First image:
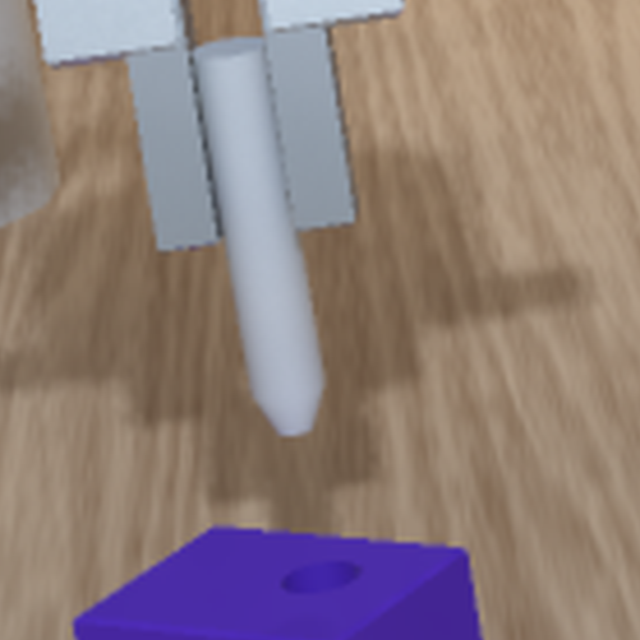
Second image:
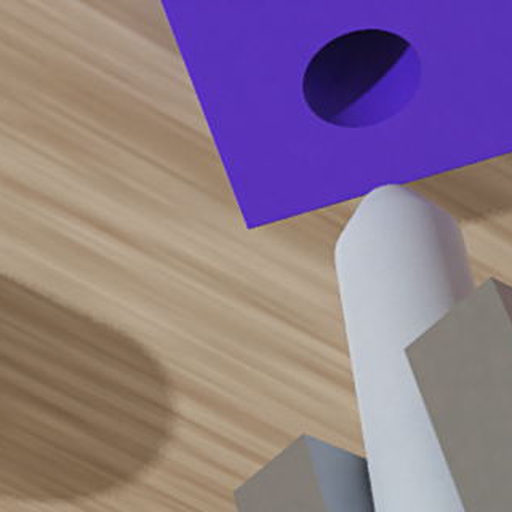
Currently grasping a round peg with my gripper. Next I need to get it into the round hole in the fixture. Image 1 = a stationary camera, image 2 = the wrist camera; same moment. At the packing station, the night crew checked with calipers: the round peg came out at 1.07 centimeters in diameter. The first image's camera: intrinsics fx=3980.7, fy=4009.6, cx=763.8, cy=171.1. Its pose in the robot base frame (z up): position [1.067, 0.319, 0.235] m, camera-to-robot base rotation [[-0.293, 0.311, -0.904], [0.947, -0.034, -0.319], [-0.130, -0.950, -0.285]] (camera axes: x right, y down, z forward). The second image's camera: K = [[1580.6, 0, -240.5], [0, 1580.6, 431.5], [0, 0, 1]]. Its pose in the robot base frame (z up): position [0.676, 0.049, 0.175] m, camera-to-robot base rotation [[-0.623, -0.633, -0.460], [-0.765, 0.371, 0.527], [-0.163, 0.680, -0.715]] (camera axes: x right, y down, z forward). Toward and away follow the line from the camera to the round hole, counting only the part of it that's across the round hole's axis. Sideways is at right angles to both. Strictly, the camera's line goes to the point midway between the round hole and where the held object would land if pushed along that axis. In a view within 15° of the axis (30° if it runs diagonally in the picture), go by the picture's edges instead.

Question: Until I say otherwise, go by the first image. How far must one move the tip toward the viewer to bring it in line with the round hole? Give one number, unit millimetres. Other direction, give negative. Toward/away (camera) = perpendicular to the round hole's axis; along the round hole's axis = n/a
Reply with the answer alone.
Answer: 0.2
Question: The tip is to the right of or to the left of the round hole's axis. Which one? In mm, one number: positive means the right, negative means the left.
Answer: 0.0
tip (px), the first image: [295, 429]
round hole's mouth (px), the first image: [321, 577]
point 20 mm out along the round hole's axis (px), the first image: [298, 447]
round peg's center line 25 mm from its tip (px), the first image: [266, 262]
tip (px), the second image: [389, 208]
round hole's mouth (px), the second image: [361, 79]
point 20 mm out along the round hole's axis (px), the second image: [384, 190]
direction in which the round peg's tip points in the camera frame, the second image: [0.16, -0.68, 0.72]
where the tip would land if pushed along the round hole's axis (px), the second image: [362, 80]
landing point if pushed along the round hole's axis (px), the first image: [321, 576]
